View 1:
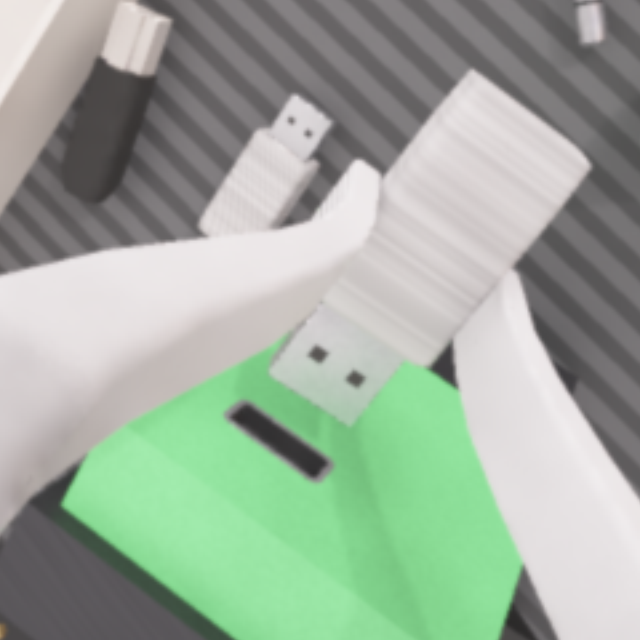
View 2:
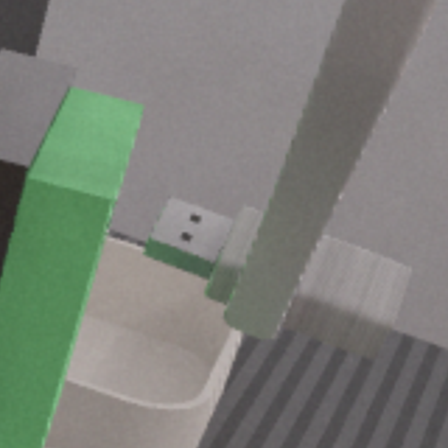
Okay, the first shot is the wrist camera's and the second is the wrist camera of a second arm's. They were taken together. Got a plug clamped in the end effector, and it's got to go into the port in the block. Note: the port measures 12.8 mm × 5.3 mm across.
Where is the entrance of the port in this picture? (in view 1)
[279, 440]

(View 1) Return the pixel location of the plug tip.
[309, 392]

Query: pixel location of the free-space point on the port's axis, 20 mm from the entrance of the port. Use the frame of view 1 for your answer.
[357, 307]

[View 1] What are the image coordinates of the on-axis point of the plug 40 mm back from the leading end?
[520, 128]

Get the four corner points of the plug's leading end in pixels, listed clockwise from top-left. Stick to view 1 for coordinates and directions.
[270, 357], [351, 410], [350, 429], [265, 374]

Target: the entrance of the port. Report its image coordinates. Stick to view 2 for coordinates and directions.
[111, 215]

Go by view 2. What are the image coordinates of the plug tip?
[156, 225]

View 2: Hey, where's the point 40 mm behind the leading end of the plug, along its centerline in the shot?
[383, 310]

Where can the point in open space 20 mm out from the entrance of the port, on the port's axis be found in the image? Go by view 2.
[225, 246]

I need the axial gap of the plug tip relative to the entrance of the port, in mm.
7.8 mm

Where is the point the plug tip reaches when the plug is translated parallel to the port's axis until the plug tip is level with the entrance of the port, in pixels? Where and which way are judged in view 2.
[111, 213]

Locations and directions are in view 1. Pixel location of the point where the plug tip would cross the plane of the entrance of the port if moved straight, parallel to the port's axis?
[279, 443]

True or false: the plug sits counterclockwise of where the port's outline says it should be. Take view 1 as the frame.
True.

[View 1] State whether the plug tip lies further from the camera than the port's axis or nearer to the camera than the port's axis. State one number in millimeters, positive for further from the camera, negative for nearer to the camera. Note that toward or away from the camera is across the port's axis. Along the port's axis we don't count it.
-0.6

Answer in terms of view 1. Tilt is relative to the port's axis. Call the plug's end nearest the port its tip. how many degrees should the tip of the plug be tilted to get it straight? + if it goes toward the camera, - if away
-2°

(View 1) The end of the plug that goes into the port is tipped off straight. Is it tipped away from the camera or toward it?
toward

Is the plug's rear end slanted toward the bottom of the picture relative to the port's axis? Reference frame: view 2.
yes
